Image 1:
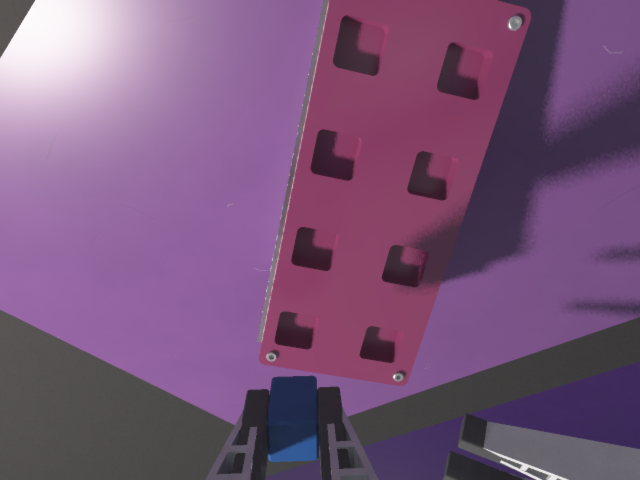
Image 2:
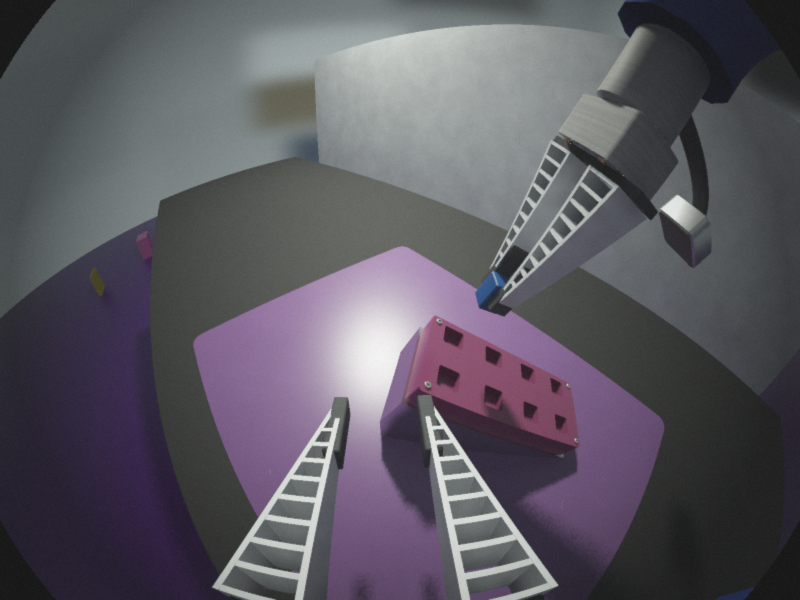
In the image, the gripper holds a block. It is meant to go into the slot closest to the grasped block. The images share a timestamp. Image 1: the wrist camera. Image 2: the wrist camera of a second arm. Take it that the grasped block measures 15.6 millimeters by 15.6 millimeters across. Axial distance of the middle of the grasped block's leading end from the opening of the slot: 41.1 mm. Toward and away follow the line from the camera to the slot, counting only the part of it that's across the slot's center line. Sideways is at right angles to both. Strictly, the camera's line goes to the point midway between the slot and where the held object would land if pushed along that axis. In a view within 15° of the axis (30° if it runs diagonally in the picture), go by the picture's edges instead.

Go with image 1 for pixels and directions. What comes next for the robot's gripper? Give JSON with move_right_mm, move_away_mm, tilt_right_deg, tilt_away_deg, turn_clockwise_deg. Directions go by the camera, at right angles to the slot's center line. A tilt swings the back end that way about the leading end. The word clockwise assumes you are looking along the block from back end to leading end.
{"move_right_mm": 0.0, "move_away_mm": 0.0, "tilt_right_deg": 0, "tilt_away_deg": 0, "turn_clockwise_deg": 13}
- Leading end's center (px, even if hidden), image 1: (294, 393)
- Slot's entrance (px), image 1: (296, 330)
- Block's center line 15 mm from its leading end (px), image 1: (293, 425)
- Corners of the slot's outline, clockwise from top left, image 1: (280, 310), (319, 317), (311, 350), (273, 344)
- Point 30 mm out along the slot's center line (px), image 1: (295, 373)
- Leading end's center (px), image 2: (485, 303)
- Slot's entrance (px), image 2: (453, 337)
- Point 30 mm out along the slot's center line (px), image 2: (476, 313)
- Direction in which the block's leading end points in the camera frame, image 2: [-0.40, 0.65, 0.65]
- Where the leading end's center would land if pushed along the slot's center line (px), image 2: (453, 337)
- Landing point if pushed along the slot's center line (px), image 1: (296, 330)
